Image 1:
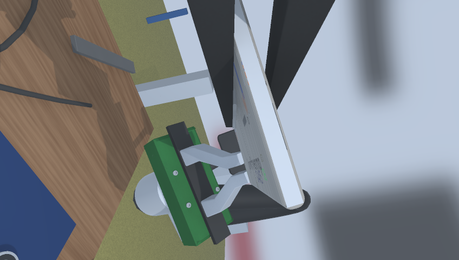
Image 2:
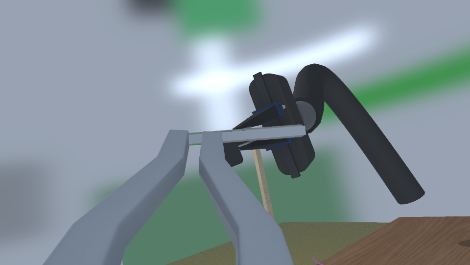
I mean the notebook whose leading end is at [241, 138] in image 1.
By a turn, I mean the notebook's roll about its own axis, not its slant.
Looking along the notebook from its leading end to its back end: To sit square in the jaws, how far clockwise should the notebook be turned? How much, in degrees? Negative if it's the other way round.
-16.1
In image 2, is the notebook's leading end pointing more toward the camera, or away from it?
toward
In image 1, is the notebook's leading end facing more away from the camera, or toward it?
away
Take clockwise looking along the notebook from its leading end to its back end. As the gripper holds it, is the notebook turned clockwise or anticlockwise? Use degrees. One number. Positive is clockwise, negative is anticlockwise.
16.1
